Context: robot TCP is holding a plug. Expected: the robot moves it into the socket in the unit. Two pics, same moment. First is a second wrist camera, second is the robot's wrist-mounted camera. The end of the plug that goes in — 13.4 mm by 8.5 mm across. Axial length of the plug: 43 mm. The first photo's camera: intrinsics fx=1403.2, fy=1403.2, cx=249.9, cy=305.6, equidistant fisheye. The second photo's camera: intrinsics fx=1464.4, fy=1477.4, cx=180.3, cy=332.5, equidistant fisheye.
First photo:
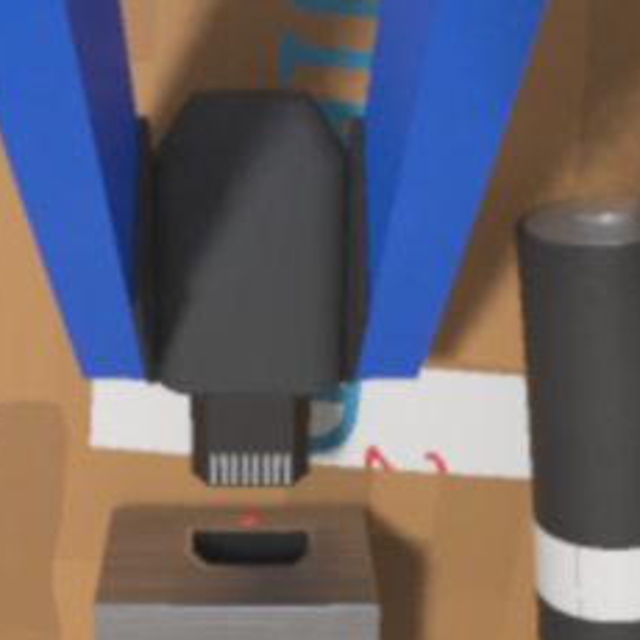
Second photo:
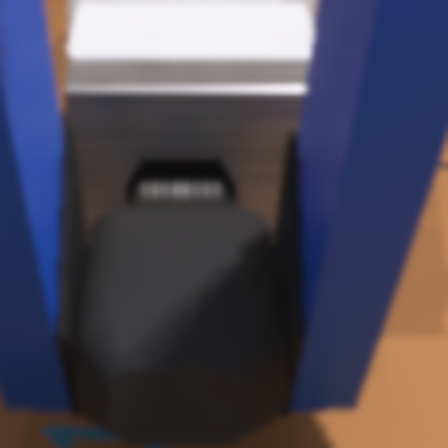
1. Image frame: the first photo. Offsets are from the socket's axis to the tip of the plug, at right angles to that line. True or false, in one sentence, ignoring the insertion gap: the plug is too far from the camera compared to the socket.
False, it is not too far from the camera.
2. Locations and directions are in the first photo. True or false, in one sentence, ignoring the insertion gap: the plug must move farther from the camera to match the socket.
True, it must move farther from the camera.
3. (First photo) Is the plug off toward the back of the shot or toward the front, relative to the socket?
Toward the front
